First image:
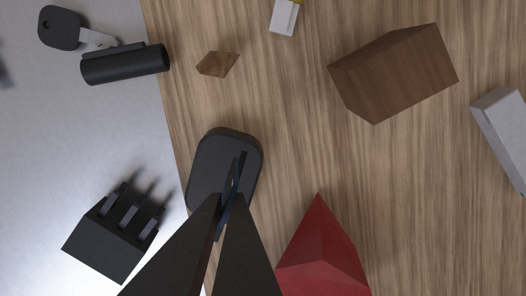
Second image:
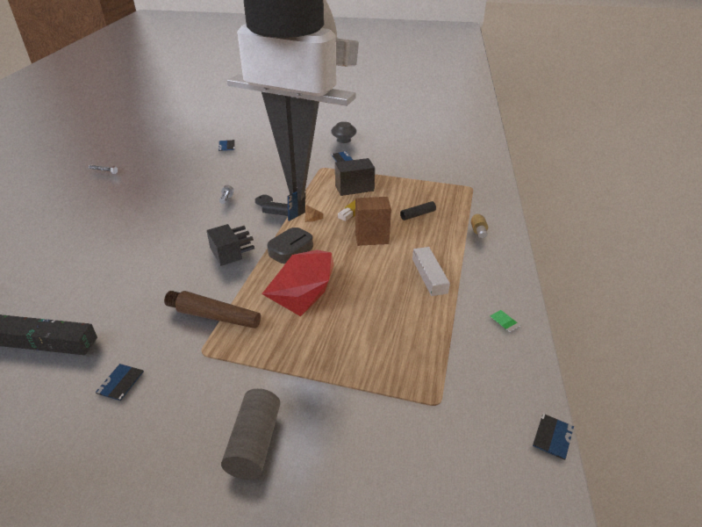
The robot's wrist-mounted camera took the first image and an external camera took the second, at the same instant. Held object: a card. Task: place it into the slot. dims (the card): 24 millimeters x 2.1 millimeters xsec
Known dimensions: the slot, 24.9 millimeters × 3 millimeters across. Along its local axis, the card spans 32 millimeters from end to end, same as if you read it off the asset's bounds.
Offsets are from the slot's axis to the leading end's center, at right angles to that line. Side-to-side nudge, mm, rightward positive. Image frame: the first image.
4 mm

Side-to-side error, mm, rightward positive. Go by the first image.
-4 mm

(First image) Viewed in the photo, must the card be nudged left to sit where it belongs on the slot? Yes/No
No

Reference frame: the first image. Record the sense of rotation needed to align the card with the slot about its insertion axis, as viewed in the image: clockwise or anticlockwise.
anticlockwise

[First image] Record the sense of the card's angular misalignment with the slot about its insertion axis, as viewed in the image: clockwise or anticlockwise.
clockwise

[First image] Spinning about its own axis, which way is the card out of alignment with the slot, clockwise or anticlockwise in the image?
It's out clockwise.

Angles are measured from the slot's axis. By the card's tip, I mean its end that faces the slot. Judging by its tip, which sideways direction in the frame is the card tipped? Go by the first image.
Left

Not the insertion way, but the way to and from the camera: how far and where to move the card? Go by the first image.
4 mm farther from the camera

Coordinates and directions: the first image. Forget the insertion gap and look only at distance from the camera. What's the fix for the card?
Move it away from the camera.

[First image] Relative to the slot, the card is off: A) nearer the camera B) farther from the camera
A

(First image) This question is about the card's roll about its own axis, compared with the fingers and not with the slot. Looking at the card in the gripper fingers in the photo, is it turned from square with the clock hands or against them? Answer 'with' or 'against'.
with

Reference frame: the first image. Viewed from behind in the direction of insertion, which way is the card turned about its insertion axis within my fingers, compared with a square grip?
Clockwise

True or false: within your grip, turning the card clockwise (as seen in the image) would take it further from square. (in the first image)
True
